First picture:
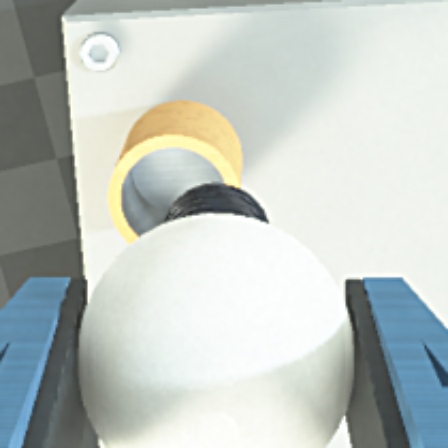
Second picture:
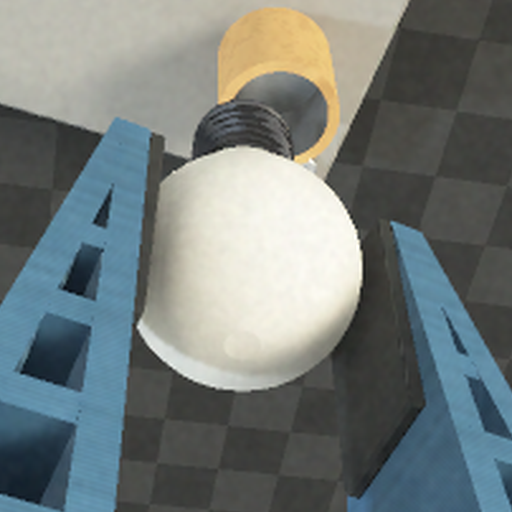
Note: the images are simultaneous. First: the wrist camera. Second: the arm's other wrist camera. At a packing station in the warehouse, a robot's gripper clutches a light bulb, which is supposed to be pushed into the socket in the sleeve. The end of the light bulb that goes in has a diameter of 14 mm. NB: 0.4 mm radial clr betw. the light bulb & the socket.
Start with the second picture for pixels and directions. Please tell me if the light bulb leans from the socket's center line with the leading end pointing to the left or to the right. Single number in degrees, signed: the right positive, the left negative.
1
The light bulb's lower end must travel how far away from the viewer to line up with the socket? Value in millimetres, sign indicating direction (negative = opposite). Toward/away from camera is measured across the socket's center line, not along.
2.9
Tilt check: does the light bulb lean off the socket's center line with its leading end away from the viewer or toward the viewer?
away
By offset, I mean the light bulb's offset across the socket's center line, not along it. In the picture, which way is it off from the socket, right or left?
left
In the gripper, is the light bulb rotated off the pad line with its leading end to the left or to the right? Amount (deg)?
0°
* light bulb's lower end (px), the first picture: (216, 231)
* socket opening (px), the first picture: (174, 199)
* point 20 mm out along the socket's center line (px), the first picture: (162, 256)
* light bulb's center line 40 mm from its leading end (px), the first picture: (216, 404)
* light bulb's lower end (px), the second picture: (243, 141)
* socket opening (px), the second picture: (279, 116)
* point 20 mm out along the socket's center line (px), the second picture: (285, 191)
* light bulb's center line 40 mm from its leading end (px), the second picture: (242, 319)
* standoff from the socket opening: 11.4 mm
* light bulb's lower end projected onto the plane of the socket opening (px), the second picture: (241, 101)
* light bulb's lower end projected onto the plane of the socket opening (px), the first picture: (218, 200)
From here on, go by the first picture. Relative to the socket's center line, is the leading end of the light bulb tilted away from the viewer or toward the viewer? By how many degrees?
toward, 1°
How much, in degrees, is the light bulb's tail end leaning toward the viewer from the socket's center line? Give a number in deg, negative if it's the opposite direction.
-1
